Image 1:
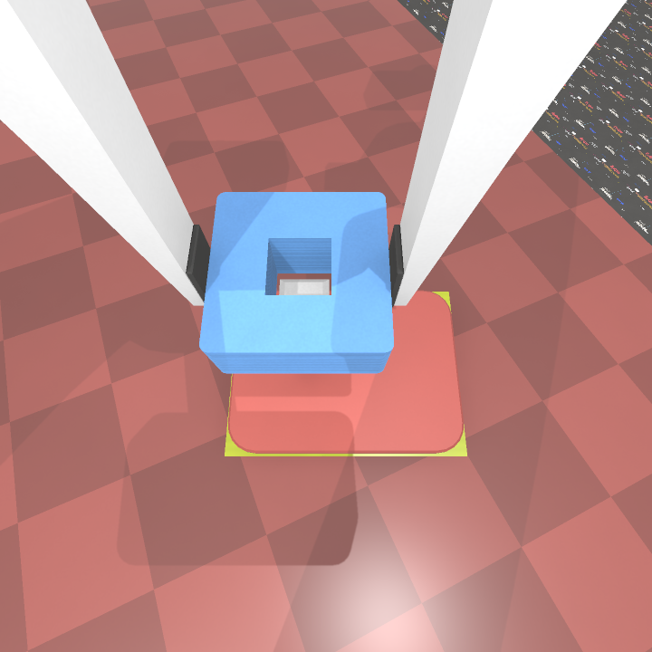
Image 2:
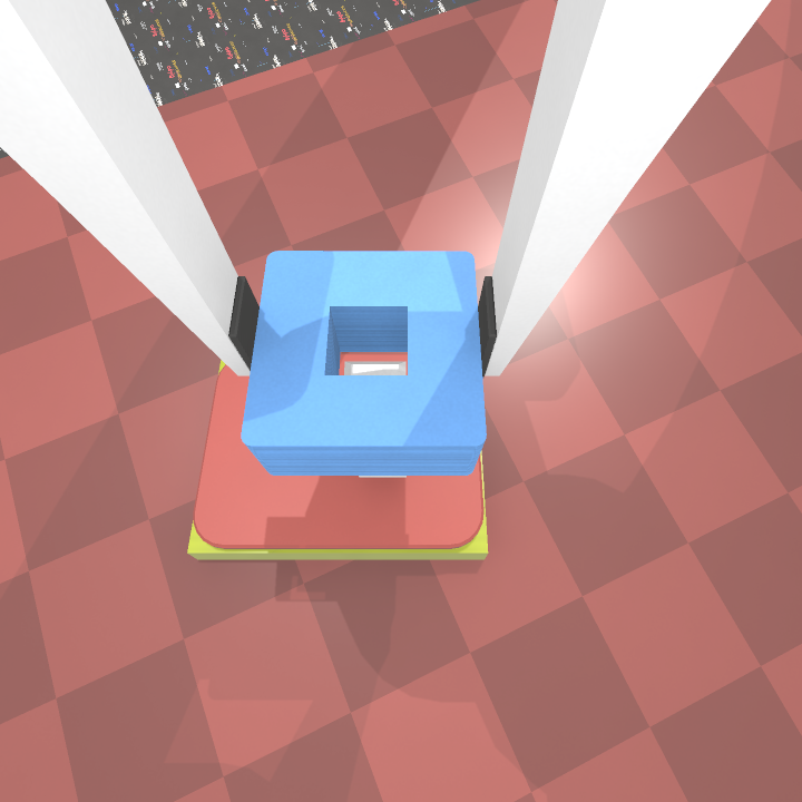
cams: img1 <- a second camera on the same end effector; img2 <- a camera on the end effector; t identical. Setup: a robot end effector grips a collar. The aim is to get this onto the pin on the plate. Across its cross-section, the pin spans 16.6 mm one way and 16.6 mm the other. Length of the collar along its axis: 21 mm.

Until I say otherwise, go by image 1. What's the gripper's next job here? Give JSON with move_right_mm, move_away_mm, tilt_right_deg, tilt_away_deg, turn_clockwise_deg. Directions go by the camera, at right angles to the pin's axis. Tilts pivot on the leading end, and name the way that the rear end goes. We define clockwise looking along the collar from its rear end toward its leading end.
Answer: {"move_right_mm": -0.2, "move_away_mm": 0.2, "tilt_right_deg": 0, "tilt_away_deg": 0, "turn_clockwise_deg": 0}
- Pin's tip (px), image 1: (303, 299)
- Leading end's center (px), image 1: (303, 297)
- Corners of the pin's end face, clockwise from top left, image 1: (284, 282), (323, 282), (322, 317), (283, 317)
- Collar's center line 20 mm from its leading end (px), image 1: (299, 267)
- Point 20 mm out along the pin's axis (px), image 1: (299, 270)
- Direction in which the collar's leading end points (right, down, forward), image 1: [0.00, 0.37, 0.93]
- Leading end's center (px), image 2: (373, 382)
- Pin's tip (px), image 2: (374, 385)
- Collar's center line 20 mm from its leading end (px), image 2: (367, 342)
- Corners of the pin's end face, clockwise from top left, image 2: (351, 364), (398, 364), (398, 407), (348, 407)
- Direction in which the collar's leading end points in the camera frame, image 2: [0.00, 0.43, 0.90]
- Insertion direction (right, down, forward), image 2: [0.00, 0.43, 0.90]
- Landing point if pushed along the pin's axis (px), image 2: (373, 384)
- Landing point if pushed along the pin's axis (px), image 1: (304, 299)
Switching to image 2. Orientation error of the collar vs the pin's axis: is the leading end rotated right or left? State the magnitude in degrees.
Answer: 0°
